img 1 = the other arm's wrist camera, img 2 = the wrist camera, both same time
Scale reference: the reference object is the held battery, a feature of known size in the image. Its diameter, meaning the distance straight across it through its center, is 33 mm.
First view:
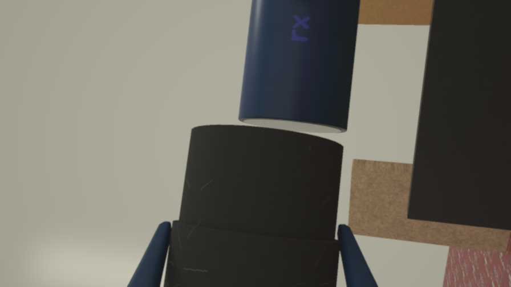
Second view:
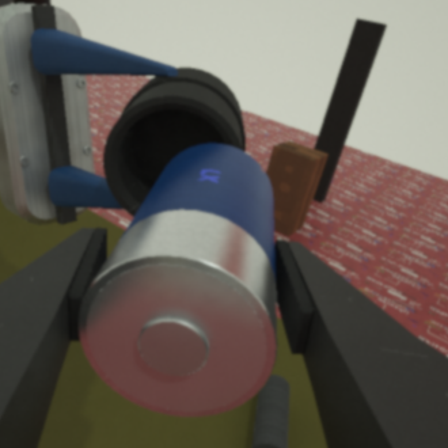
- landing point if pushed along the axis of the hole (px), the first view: (289, 149)
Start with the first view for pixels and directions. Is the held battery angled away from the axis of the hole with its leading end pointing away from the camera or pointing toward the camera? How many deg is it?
away, 5°
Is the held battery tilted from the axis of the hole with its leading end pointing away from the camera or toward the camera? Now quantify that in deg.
away, 5°
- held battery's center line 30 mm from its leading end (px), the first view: (302, 29)
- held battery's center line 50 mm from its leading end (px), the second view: (185, 303)
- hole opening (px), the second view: (173, 167)
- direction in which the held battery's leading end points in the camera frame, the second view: [0.16, -0.39, 0.91]
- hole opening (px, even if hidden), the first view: (266, 140)
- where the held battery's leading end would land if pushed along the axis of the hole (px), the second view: (214, 190)
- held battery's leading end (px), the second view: (214, 199)
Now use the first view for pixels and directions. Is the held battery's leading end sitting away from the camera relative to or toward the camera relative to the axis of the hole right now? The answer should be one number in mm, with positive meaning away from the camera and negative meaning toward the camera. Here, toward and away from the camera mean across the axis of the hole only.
12.5
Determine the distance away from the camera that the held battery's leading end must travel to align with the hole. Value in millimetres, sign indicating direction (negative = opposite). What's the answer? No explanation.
-12.5
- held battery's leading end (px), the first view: (292, 126)
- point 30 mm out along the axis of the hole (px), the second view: (159, 209)
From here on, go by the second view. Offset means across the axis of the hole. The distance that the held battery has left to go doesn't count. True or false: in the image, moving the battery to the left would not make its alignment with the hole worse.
True
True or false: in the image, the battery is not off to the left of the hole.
True
